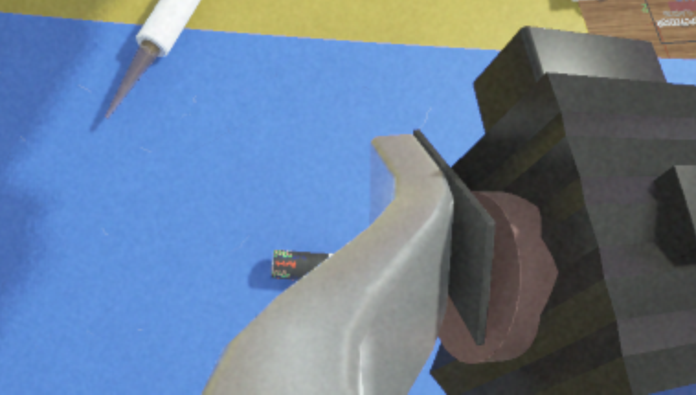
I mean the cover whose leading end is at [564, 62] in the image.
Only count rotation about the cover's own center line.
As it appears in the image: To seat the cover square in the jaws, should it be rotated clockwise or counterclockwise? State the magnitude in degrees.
Counterclockwise, 17°
